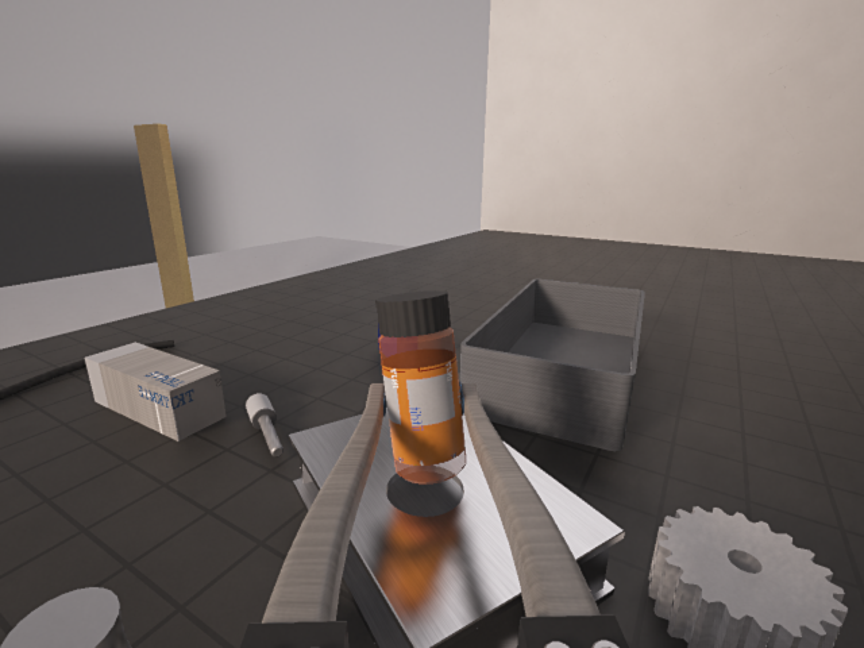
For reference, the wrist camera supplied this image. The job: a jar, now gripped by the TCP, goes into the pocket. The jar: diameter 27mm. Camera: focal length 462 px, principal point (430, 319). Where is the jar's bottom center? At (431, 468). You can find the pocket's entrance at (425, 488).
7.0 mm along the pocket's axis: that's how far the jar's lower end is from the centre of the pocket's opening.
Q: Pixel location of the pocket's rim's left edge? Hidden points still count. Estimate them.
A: (386, 488)
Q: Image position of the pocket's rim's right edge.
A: (464, 489)
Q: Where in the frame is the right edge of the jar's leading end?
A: (461, 465)
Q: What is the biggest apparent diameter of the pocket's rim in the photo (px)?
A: 78 px
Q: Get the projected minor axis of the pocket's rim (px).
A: 51 px
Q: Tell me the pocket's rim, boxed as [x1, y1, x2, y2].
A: [386, 465, 464, 516]
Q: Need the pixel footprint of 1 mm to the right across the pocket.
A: 2.7
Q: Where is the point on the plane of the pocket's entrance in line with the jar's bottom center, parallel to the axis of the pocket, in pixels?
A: (431, 483)
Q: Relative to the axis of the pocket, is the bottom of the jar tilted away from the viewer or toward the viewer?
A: toward
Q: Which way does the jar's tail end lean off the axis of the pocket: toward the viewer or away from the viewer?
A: away
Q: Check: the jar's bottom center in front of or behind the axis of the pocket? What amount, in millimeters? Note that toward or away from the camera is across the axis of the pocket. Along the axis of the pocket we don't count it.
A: behind, 3.0 mm
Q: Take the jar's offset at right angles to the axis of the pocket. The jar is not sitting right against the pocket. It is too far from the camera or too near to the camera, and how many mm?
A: Too far from the camera, by 3.0 mm.
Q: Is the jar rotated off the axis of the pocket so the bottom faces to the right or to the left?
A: right
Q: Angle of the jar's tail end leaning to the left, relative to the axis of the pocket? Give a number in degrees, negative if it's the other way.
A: 7.0
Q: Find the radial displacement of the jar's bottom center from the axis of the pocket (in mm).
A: 3.8 mm
